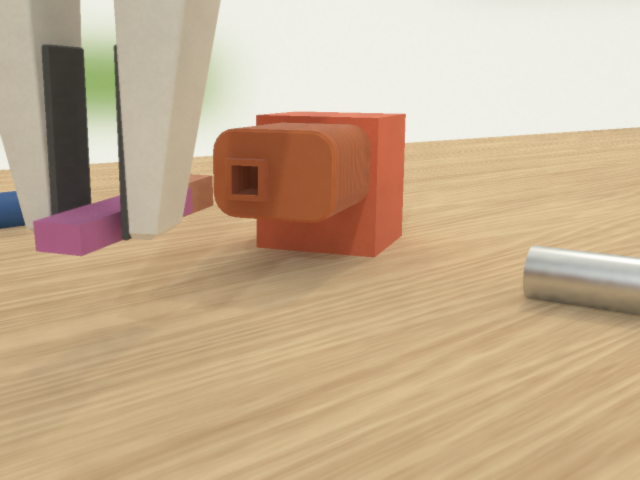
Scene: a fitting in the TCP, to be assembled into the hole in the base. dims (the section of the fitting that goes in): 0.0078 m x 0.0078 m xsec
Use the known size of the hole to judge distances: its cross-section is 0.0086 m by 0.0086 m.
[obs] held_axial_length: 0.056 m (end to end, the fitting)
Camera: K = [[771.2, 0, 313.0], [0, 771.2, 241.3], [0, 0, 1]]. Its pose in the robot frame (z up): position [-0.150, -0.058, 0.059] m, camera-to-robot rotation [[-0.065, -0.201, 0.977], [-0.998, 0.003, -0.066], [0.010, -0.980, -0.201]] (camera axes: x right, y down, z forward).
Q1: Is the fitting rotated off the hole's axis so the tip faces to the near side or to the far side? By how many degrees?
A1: 3° to the near side
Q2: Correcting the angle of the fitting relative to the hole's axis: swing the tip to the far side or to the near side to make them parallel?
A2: Far side
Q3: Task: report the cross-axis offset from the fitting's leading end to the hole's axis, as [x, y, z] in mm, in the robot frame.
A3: [0.5, 1.2, -1.3]
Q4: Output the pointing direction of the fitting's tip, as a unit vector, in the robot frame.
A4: [0.91, -0.42, 0.05]
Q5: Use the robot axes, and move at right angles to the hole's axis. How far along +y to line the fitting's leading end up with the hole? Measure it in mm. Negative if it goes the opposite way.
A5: 1.2
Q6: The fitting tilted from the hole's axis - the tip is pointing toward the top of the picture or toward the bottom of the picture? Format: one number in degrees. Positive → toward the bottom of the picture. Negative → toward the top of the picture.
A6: -2
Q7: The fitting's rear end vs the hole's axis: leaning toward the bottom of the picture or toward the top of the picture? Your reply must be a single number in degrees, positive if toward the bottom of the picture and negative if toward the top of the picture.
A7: 2
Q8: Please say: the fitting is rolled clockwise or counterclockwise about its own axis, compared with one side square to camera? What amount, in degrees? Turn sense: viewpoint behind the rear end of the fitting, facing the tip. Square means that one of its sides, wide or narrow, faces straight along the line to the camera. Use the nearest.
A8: 20° clockwise
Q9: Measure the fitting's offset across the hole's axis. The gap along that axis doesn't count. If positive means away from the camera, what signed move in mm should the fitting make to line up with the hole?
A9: +1.6 mm
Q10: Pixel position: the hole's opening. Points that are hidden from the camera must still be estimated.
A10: (244, 180)
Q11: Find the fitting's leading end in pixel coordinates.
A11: (200, 189)
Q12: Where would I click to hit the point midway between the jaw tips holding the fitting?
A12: (106, 231)
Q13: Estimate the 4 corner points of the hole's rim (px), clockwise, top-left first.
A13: (231, 165), (257, 166), (257, 195), (231, 193)
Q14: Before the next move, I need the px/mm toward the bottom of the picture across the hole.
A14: 3.4
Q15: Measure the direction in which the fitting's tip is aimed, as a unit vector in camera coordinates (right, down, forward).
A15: [0.36, -0.23, 0.90]
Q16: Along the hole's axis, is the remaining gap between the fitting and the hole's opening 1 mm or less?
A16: No
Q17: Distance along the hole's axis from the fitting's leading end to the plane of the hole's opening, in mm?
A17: 30.4 mm
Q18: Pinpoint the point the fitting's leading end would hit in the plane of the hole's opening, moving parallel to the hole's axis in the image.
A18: (248, 176)
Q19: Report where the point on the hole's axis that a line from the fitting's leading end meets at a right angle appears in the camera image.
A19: (196, 193)
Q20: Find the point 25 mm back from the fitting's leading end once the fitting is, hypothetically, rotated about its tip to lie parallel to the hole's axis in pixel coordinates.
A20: (150, 202)
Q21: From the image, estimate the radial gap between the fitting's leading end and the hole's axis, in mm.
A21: 1.8
